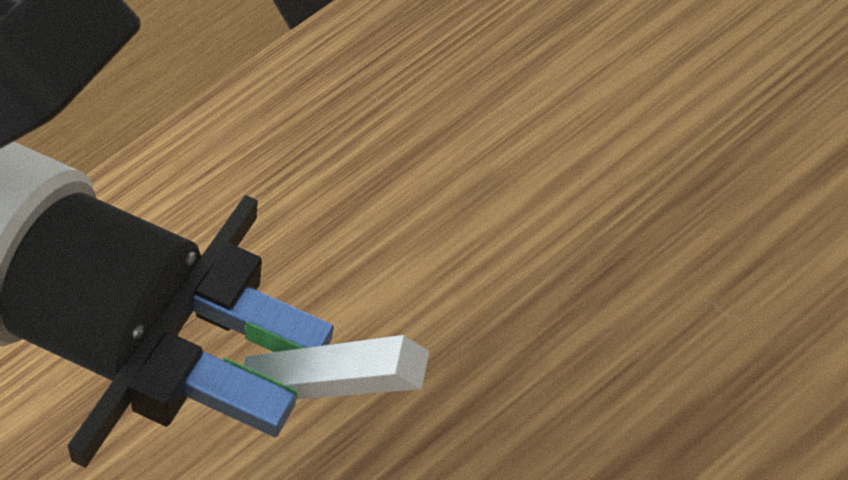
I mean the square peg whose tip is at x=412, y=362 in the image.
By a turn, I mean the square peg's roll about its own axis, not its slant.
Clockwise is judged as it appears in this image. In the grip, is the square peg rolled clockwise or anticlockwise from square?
anticlockwise
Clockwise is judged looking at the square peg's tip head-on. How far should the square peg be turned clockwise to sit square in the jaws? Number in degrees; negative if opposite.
17
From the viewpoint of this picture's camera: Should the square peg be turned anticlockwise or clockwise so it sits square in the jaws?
clockwise
